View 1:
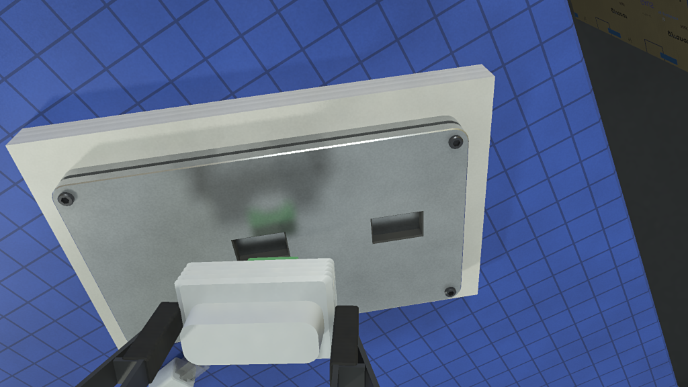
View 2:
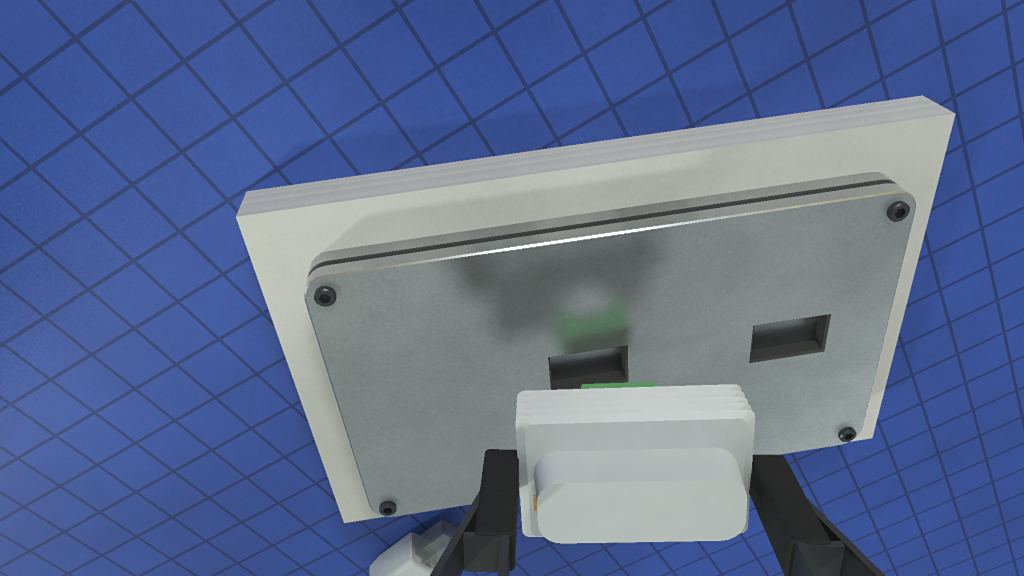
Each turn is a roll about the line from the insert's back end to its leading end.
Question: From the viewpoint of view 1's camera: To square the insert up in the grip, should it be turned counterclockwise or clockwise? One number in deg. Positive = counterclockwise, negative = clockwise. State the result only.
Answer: -3
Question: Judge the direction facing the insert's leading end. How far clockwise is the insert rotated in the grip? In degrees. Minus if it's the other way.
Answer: 3
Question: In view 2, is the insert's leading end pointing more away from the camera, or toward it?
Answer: away
